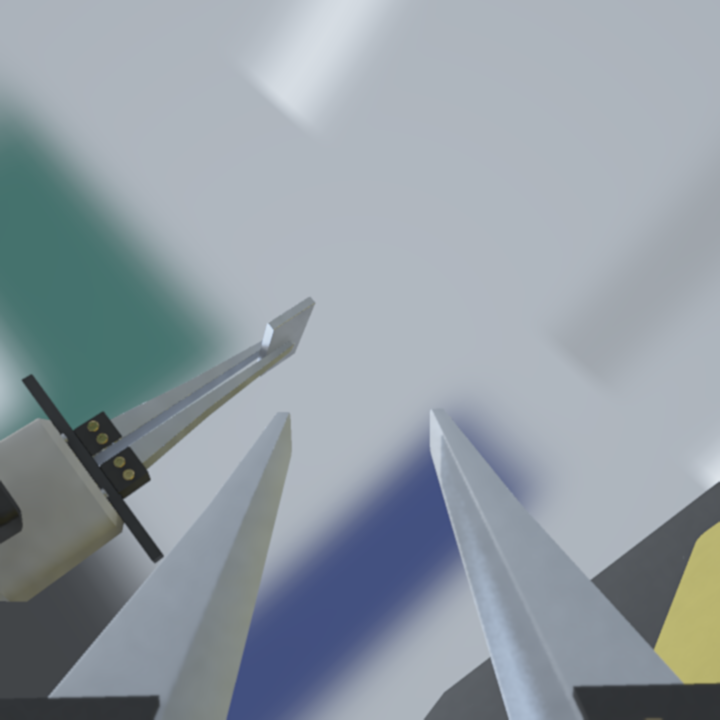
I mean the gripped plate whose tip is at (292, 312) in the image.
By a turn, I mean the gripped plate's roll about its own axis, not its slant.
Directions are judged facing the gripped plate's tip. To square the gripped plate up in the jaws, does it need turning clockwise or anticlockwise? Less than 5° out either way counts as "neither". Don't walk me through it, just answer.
neither
